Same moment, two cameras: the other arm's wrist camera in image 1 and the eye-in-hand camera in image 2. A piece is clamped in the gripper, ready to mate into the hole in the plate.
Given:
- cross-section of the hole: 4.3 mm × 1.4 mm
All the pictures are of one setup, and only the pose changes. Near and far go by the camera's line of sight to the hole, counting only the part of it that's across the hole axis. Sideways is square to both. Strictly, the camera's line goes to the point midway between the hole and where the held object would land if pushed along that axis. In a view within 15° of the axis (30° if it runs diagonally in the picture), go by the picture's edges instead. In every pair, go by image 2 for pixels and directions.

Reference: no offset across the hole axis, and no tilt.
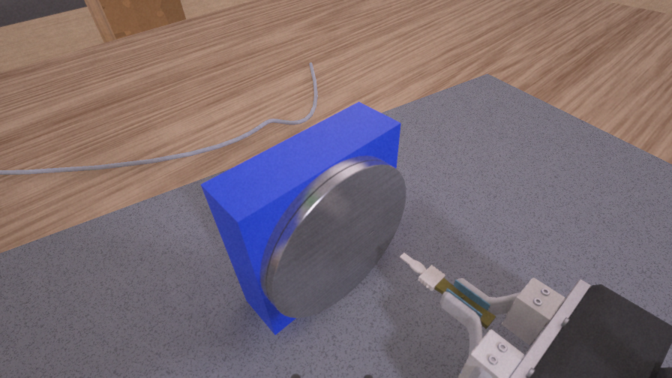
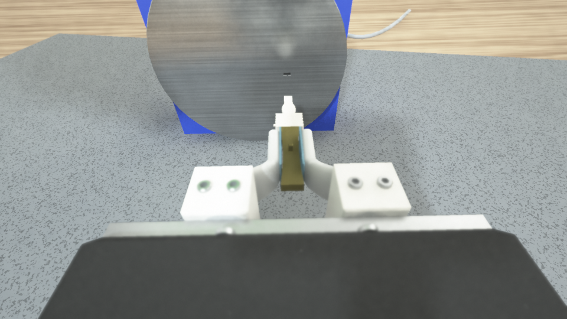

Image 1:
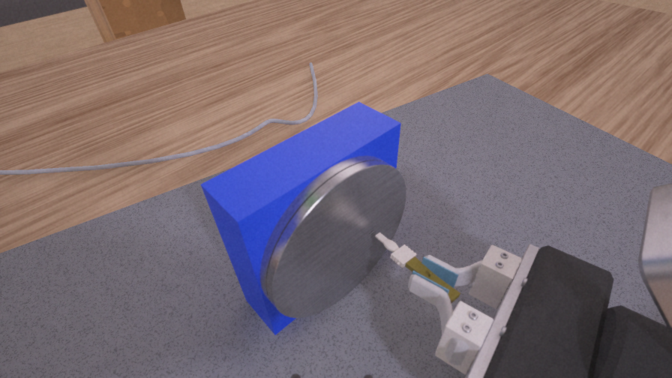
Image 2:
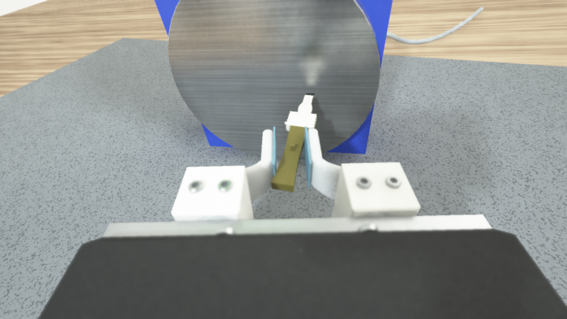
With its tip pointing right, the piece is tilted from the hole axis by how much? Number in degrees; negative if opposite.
3

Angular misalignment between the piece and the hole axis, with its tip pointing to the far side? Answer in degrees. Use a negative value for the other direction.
-1

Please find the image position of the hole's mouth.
(310, 94)

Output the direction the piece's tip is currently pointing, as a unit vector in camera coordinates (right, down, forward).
[0.22, -0.69, 0.69]

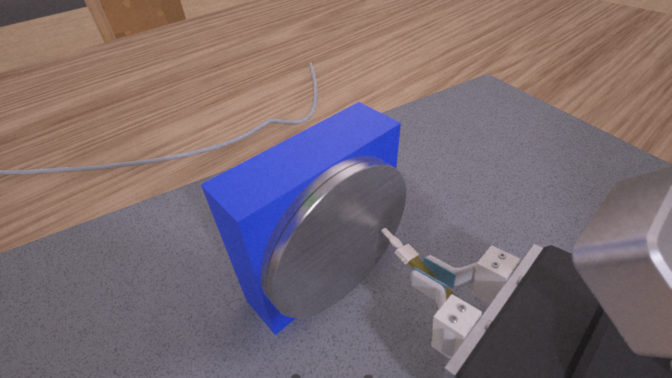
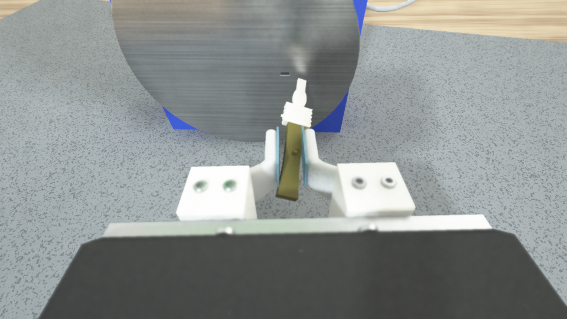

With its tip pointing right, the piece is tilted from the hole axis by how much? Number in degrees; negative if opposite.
4

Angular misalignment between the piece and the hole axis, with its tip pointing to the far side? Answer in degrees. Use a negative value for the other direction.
-10

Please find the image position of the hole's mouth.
(284, 73)

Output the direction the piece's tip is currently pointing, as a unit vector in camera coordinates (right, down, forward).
[0.13, -0.87, 0.48]

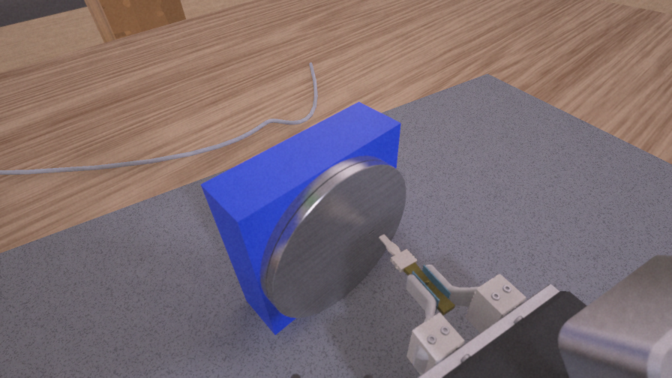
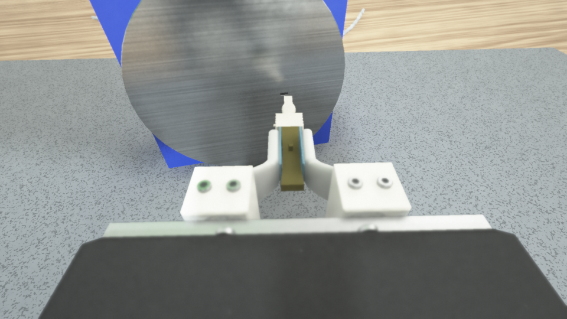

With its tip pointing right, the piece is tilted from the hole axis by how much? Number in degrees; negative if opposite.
11

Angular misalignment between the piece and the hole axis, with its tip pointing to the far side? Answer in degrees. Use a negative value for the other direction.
4

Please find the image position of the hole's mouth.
(284, 93)

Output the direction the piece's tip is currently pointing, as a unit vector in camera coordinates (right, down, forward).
[-0.01, -0.70, 0.72]

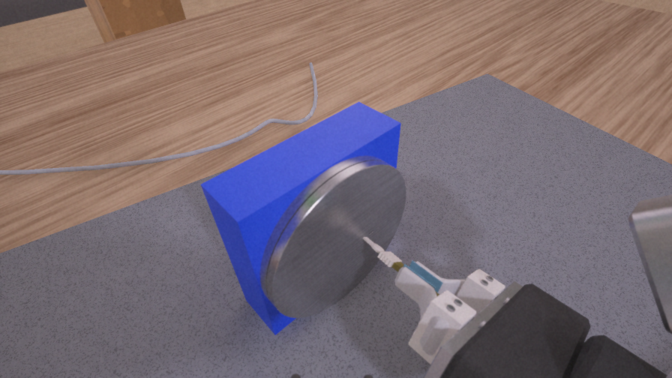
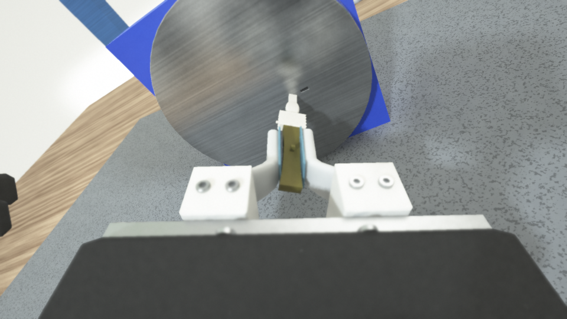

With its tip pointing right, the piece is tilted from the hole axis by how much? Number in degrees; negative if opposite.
3

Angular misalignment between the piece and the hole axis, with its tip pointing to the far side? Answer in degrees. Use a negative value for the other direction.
0

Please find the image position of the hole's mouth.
(304, 89)

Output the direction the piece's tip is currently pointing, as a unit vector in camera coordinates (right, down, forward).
[0.04, -0.71, 0.70]

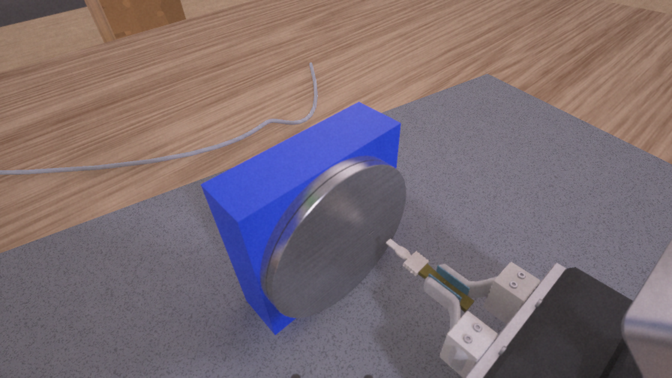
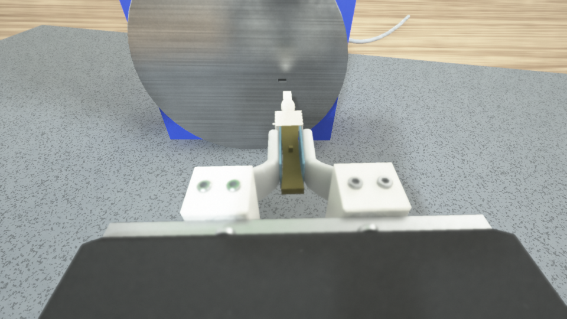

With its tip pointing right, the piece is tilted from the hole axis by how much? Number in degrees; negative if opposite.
0

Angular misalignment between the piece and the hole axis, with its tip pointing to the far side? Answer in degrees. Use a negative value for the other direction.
-5

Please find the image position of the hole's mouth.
(282, 80)

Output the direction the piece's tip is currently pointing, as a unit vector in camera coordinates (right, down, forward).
[-0.02, -0.75, 0.66]
